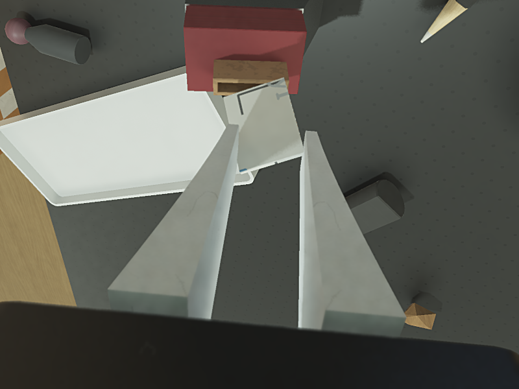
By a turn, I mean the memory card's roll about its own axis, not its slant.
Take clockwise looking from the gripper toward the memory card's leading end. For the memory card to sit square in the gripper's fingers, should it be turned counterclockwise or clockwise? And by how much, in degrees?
15 degrees clockwise

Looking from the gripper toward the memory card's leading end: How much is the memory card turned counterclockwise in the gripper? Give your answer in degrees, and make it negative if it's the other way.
+15

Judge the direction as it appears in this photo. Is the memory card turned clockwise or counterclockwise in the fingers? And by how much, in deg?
15 degrees counterclockwise
